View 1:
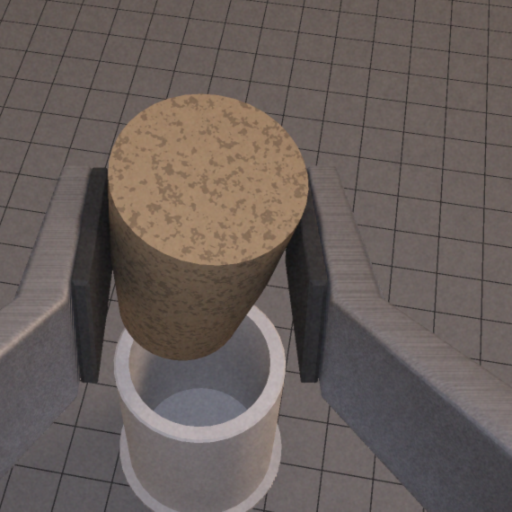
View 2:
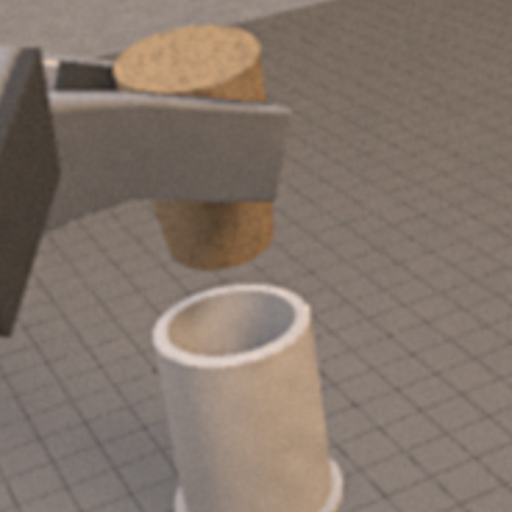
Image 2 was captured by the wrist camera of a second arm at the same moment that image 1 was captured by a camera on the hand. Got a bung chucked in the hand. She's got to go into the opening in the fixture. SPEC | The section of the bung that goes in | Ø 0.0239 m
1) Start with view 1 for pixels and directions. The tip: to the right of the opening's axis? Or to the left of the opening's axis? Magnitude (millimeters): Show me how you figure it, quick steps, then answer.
Tip at [180, 302], opening at [199, 360]
Gap along the axis ≈ 15.8 mm
Pushed straight in, it lands at [182, 347]
Its miss has a component of 16.9 px left
Scale that way ≈ 5.69 px/mm
Offset = 16.9 / 5.69 = 3.0 mm
Answer: 3.0 mm left
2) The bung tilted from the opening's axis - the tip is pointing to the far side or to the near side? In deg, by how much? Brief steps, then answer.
If it were straight, the bung would be seen about 30° from end-on
It's seen about 25° from end-on
Its top leans 30 - 25 = 5° to the near side, so its tip points to the far side
Answer: 5° to the far side
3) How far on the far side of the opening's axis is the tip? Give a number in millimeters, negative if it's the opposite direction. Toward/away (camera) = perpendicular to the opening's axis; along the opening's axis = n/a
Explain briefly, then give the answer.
View 1: tip at [180, 302], opening at [199, 360]
View 2: tip at [221, 239], opening at [231, 322]
Let g be the gap along the axis, d the offset away from view 1's camera, and s the offset to the right in view 1
s ≈ -3.0 mm
In view 1 it looks 9.3 mm out along the axis: 0.45 g + 0.9 d + 0.02 s = 9.3
In view 2 it looks 15.7 mm out along the axis: 0.87 g + 0.25 d - 0.41 s = 15.7
Solving: g = 15.9 mm, d = 2.4 mm
Answer: 2.4
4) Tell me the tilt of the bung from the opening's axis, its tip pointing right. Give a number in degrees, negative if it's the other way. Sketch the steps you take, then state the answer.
Tip at [180, 302]
30 mm back along its center line: [201, 209]
If it were straight, that would be at [175, 191]
The difference has a component of 25.6 px right
At about 7.45 px/mm, that's 25.6 / 7.45 = 3.4 mm
Its top leans asin(3.4 / 30) = 7° that way, so its tip points left
Answer: -7
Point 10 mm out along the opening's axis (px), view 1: [199, 333]
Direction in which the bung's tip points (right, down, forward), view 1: [-0.11, 0.46, 0.88]
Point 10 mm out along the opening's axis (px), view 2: [223, 275]
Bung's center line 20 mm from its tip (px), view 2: [204, 148]
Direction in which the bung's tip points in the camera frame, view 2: [0.11, 0.85, 0.52]
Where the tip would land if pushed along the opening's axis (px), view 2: [233, 311]
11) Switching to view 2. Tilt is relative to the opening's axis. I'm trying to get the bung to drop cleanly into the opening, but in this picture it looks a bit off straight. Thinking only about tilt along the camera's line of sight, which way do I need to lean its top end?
Away from the camera
